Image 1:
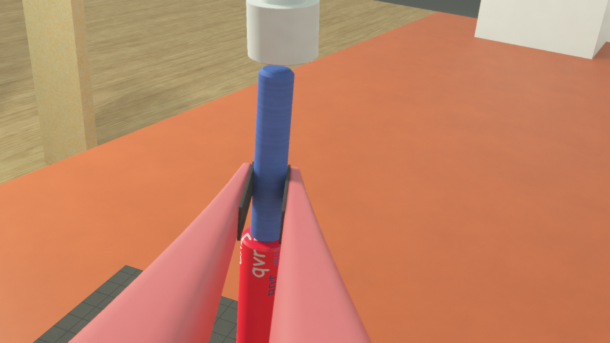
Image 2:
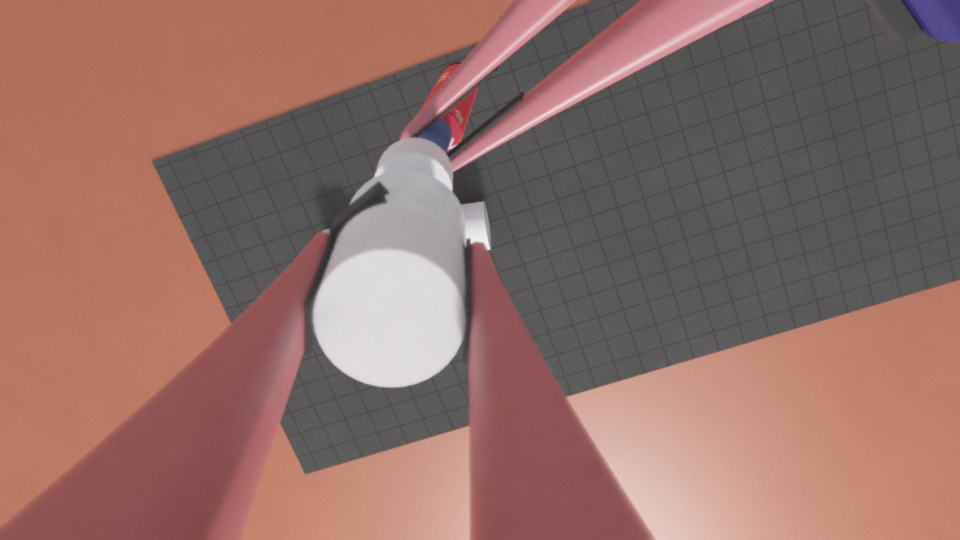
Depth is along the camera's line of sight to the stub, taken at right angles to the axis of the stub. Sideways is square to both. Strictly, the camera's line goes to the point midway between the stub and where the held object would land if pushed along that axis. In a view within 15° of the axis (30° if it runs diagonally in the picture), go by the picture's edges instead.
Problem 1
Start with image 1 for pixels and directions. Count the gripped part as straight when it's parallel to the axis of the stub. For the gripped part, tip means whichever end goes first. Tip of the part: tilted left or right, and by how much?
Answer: Right by 4°
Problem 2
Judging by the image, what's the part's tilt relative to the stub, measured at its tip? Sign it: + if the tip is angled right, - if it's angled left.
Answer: 4°
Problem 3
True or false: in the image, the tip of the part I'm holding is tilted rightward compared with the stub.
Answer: True
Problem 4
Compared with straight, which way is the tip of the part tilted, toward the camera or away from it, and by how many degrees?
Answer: Away from the camera, 2°
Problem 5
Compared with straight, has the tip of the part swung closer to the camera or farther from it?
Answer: farther
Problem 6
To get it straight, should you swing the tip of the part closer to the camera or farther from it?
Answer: closer
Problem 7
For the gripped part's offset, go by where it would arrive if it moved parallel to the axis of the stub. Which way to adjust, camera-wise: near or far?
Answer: Far.
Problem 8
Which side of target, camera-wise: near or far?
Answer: Near.
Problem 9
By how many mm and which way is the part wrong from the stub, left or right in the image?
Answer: 1.4 mm right
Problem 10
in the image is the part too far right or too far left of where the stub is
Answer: too far right
